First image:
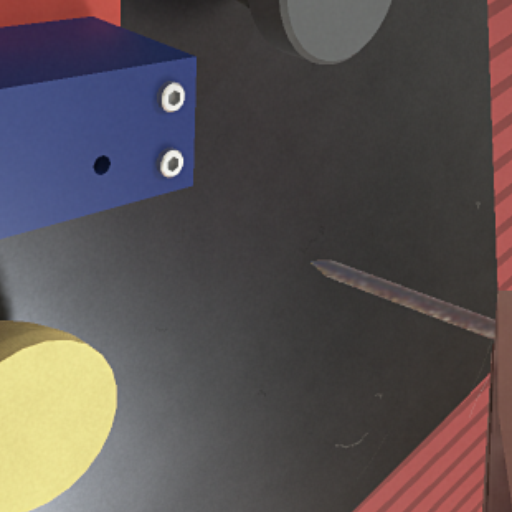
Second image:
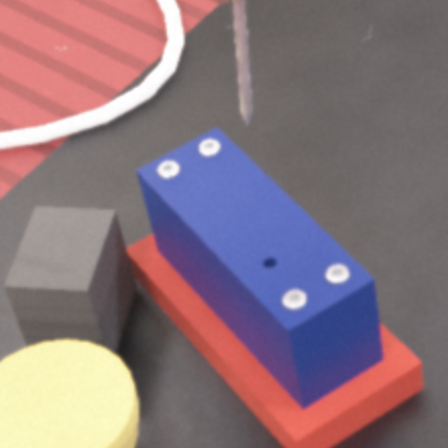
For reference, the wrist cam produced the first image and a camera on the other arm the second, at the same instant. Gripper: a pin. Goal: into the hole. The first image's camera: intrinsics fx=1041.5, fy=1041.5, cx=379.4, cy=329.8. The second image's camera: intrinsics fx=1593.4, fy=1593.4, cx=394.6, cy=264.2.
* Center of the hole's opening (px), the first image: (102, 165)
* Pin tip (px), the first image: (311, 261)
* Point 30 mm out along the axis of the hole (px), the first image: (237, 234)
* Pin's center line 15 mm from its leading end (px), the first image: (396, 293)
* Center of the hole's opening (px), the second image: (269, 262)
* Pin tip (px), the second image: (247, 125)
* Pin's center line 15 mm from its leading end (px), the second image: (242, 59)
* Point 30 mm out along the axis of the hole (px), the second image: (250, 159)
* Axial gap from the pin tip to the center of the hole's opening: 41.3 mm
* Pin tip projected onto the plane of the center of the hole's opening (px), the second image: (275, 271)
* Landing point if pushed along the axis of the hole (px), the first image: (116, 164)
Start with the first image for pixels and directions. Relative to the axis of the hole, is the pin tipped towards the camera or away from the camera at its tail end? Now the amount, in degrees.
5° towards
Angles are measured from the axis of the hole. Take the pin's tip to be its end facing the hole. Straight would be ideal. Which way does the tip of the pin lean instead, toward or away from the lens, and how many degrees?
Away from the lens, 5°
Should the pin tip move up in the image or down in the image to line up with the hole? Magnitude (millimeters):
1.1 mm down
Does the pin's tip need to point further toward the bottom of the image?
No
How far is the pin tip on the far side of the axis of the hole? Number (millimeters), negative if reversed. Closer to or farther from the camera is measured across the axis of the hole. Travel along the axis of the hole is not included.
2.5
